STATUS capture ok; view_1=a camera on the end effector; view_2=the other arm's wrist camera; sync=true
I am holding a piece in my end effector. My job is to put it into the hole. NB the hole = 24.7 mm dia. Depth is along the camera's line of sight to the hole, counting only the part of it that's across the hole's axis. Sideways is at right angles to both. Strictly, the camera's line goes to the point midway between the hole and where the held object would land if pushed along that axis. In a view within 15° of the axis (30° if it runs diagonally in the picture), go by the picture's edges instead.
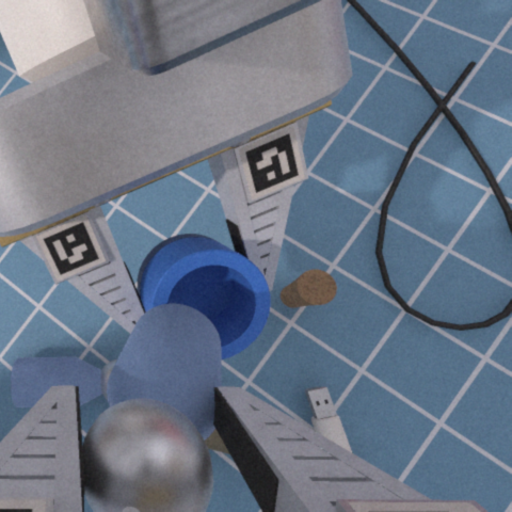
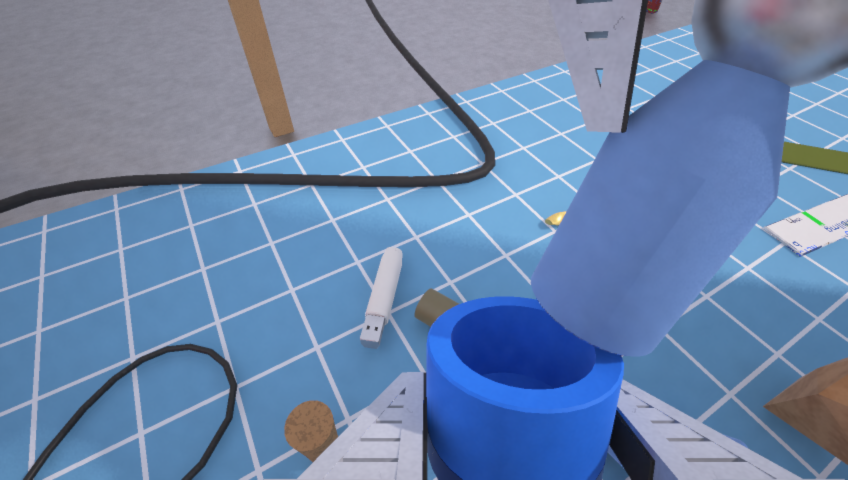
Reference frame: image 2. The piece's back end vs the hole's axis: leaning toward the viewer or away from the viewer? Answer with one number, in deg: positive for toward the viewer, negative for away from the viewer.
2
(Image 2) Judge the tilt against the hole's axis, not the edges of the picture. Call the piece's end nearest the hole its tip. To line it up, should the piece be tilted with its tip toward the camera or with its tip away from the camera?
Tilt it 2° with its tip toward the camera.
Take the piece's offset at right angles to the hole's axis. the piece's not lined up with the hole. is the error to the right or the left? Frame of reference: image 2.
to the right
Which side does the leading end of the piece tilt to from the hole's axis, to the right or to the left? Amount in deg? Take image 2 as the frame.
Left, 20°
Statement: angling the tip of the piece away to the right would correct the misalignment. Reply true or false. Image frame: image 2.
true
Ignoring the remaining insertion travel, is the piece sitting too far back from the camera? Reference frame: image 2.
Yes.
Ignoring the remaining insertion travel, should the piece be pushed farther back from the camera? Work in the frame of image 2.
No.
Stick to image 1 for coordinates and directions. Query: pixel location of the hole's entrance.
(211, 307)
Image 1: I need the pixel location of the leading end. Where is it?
(175, 344)
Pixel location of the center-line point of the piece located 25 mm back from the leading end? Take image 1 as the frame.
(164, 389)
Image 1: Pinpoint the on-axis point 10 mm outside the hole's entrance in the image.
(224, 321)
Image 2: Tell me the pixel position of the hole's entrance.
(520, 340)
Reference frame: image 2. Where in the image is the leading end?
(590, 308)
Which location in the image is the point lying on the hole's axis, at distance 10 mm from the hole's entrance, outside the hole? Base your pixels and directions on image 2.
(525, 289)
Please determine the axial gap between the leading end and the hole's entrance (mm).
4 mm
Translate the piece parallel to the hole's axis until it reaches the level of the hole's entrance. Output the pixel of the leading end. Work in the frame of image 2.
(587, 327)
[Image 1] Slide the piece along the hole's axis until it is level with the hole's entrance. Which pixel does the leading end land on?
(171, 337)
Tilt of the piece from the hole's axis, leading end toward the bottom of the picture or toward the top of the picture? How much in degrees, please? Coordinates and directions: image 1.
Down, 1°
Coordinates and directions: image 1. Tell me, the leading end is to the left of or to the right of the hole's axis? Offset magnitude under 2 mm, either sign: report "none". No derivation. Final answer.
Left
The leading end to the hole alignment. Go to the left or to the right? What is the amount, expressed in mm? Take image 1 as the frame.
Right, 10 mm
